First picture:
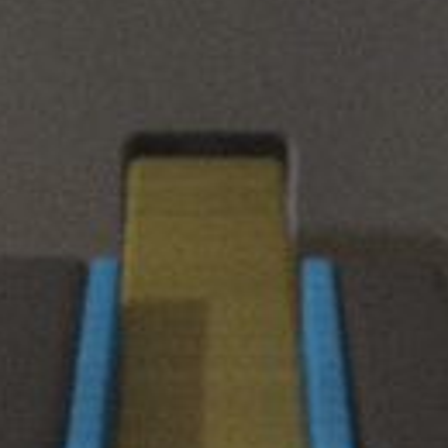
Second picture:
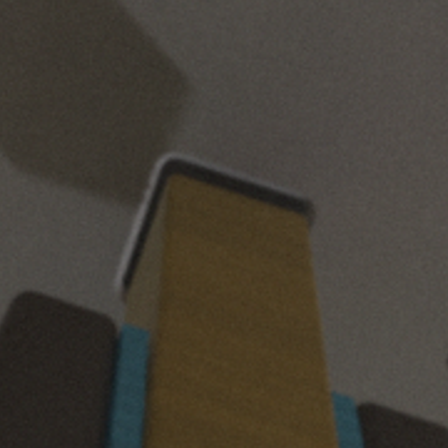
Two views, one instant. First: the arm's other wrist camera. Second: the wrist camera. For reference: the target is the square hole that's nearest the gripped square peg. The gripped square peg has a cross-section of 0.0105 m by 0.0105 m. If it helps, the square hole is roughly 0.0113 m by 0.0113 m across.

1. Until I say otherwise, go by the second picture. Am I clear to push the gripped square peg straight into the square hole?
Yes. It's lined up and straight, so push it straight in.
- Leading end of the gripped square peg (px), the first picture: [206, 232]
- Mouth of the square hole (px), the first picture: [208, 216]
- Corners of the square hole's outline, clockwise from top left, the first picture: [127, 138], [290, 138], [287, 293], [128, 292]
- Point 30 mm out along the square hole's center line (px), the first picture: [208, 363]
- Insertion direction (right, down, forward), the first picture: [0.02, -0.37, 0.93]
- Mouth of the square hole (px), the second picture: [213, 249]
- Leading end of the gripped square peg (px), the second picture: [216, 261]
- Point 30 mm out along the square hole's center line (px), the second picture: [215, 401]
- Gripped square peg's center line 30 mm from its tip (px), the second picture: [216, 419]
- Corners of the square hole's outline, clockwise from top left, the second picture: [165, 155], [312, 204], [262, 342], [117, 294]
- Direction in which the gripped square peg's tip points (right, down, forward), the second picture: [0.10, -0.21, 0.97]
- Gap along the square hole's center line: 3.2 mm
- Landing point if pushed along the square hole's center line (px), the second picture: [216, 248]
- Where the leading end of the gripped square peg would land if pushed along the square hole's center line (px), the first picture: [206, 218]
